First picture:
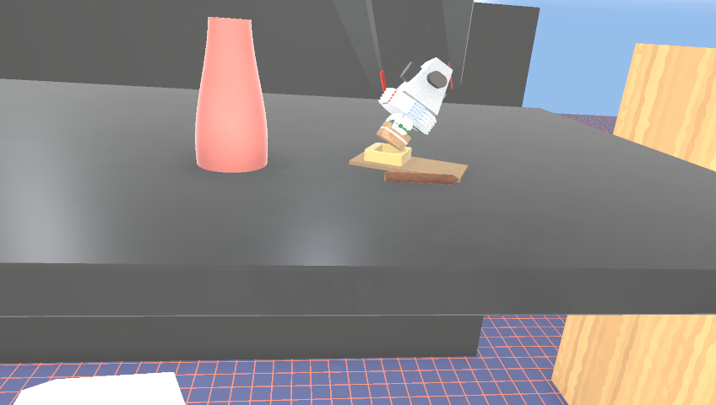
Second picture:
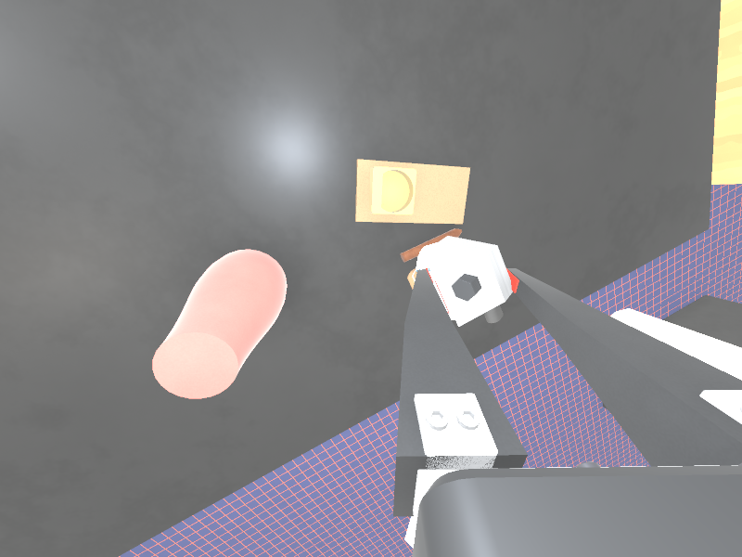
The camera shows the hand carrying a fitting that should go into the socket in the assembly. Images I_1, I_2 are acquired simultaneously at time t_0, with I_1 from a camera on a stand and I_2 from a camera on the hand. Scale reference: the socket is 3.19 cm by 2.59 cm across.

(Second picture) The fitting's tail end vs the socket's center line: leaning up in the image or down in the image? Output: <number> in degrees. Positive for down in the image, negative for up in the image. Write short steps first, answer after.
Leading end at (418, 285)
50 mm back along its center line: (475, 277)
If it were straight, that would be at (449, 310)
The difference has a component of 39.0 px up in the image
At about 1.57 px/mm, that's 39.0 / 1.57 = 24.8 mm
Its tail end leans asin(24.8 / 50) = 30° that way, so its leading end points down in the image
Answer: -30
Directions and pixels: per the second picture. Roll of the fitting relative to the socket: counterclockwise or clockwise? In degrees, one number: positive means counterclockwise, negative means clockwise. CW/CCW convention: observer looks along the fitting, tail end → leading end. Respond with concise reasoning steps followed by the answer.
Across its leading end, its midline runs from (411, 270) to (424, 300)
Matched to the socket, that would run from (416, 269) to (420, 302)
So it's rolled about 23° counterclockwise
Answer: 23
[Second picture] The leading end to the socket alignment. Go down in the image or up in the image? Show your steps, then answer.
Leading end at (418, 285), socket at (394, 191)
Gap along the axis ≈ 23.0 mm
Pushed straight in, it lands at (408, 277)
Its miss has a component of 73.8 px down in the image
Scale that way ≈ 1.22 px/mm
Offset = 73.8 / 1.22 = 60.5 mm
Answer: Up
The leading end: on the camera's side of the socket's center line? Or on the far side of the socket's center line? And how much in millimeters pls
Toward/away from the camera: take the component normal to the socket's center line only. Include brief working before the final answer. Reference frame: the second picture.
The second picture: leading end at (418, 285), socket at (394, 191)
The first picture: leading end at (386, 140), socket at (388, 148)
Let g be the gap along the axis, d the offset away from the second picture's camera, and s the offset downward in the second picture
s ≈ 60.2 mm
In the second picture it looks 17.0 mm out along the axis: 0.31 g + 0.85 d - 0.42 s = 17.0
In the first picture it looks 5.5 mm out along the axis: 0.97 g - 0.14 d - 0.19 s = 5.5
Solving: g = 23.4 mm, d = 41.2 mm
Answer: 41.2 mm to the far side
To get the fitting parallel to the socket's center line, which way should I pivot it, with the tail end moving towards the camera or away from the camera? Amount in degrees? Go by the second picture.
17 deg towards
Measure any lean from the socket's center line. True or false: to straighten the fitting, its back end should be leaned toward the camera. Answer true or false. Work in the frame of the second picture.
true
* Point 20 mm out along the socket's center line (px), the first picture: (390, 126)
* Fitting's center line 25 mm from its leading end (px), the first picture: (405, 113)
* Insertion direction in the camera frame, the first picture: [-0.07, 0.94, 0.34]
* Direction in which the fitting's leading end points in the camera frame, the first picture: [-0.57, 0.82, 0.07]
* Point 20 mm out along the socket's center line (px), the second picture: (402, 191)
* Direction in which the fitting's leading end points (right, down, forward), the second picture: [-0.60, 0.13, 0.79]
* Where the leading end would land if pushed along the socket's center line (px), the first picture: (383, 170)
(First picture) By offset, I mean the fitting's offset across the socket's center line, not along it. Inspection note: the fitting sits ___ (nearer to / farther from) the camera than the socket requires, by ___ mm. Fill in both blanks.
Nearer to, 73.1 mm
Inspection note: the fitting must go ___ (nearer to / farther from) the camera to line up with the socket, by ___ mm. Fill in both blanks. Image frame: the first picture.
Farther from, 73.1 mm
